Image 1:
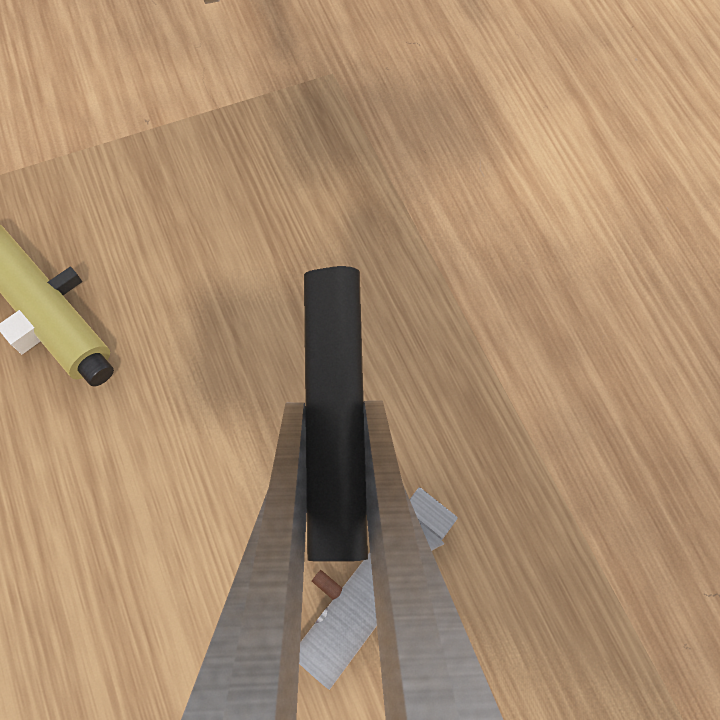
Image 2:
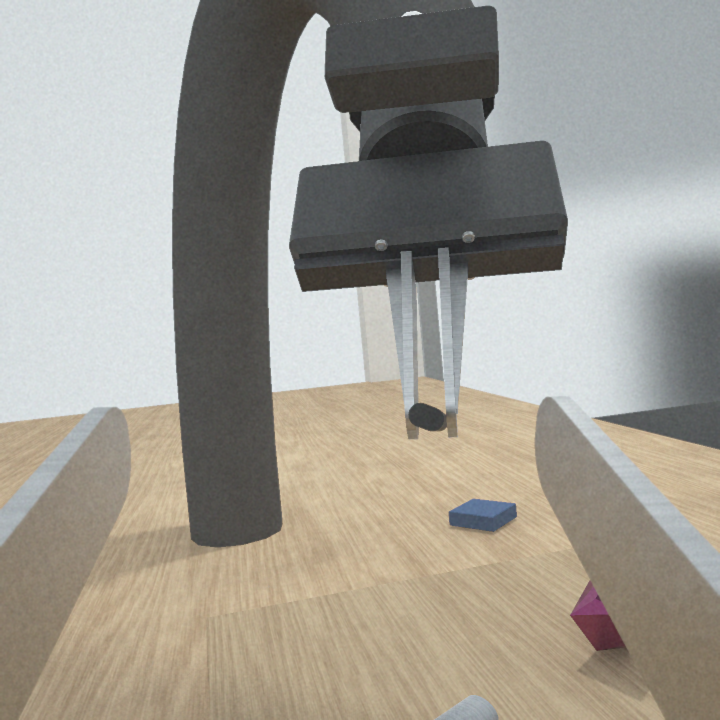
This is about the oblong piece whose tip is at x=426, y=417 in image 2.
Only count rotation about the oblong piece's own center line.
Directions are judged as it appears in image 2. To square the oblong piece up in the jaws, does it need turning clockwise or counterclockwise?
Counterclockwise
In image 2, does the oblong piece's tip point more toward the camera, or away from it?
Toward
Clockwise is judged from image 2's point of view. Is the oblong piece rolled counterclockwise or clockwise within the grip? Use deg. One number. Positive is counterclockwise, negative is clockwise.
-24
